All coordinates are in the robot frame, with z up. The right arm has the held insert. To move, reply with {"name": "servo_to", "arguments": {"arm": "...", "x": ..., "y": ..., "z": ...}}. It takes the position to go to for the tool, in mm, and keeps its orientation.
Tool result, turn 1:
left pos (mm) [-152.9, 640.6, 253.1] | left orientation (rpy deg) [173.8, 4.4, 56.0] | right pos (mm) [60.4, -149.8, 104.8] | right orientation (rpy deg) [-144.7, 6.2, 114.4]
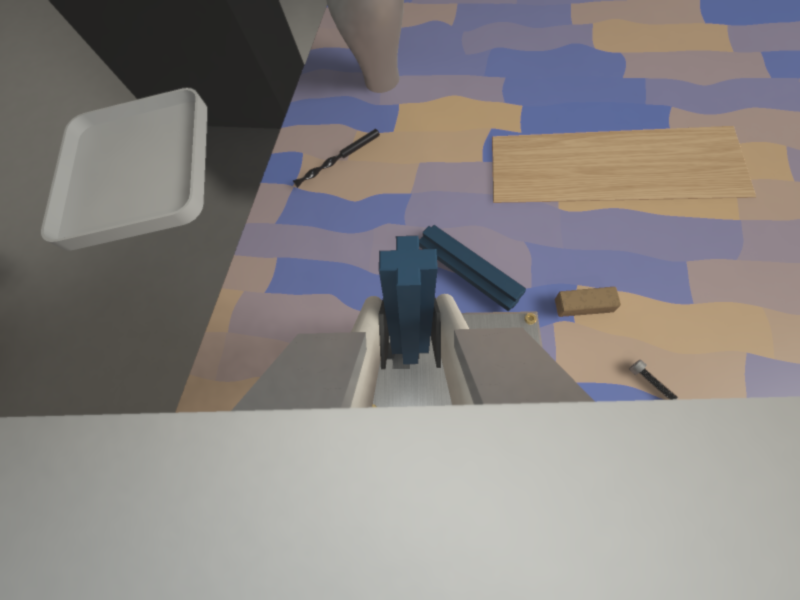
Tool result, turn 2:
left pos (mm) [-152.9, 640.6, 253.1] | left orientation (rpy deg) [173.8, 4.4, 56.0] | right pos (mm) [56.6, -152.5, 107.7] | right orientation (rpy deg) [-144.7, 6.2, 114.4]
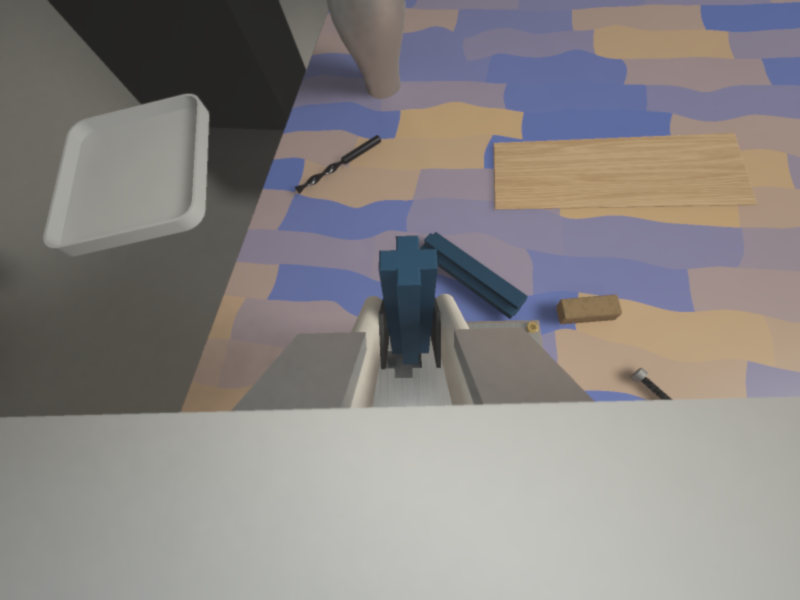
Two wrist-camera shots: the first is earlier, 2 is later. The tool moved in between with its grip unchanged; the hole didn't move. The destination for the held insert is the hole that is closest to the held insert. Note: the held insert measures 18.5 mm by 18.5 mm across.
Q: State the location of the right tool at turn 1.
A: [60.4, -149.8, 104.8]
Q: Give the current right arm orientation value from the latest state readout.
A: [-144.7, 6.2, 114.4]
